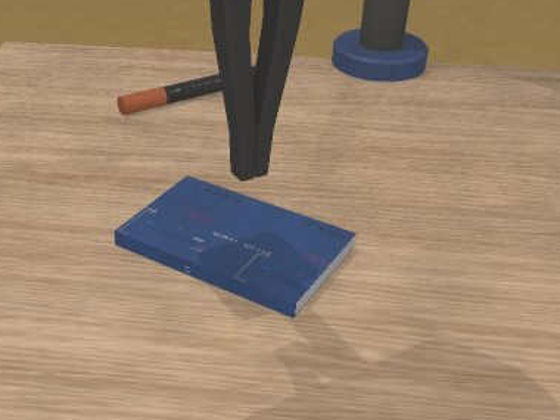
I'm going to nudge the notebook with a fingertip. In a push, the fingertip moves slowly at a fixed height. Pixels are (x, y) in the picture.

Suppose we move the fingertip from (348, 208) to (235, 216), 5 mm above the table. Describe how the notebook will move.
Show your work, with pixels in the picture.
In the picture, it goes mostly left.
The center of mass is at (234, 239).
The push's line passes above the center of mass.
Pushing left, above the center of mass, turns it counterclockwise.
Answer: It slides, and turns counterclockwise by about 15° (seen from above).
